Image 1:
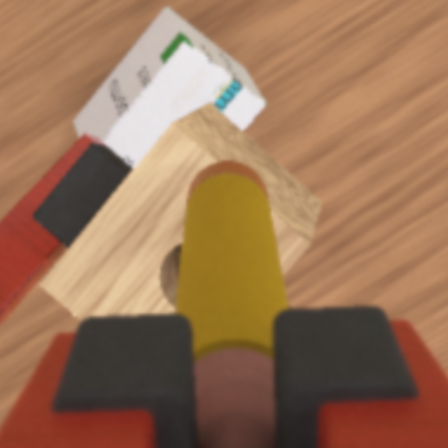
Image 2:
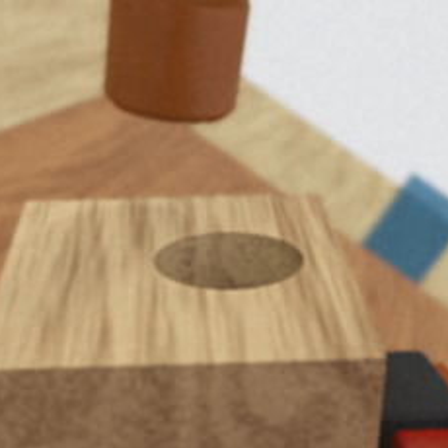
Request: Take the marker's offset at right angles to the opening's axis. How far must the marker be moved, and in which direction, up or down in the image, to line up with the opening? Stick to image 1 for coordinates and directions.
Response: 15 mm down

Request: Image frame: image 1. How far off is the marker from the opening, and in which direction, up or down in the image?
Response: 15 mm up

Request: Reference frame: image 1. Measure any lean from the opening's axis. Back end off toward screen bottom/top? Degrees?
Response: Toward screen bottom, 4°

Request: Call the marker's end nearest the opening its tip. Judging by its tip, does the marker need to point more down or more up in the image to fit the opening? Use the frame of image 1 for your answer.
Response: down

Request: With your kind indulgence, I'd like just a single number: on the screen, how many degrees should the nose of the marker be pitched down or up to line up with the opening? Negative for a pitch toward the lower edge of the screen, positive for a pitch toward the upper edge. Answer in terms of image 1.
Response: -4°

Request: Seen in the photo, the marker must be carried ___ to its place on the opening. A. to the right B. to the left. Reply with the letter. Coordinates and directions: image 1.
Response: B

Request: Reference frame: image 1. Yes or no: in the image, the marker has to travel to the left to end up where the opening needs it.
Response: Yes

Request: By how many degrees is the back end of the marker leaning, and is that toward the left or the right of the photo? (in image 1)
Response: 7°, toward the right.

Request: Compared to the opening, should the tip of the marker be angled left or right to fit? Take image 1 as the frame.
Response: Right.
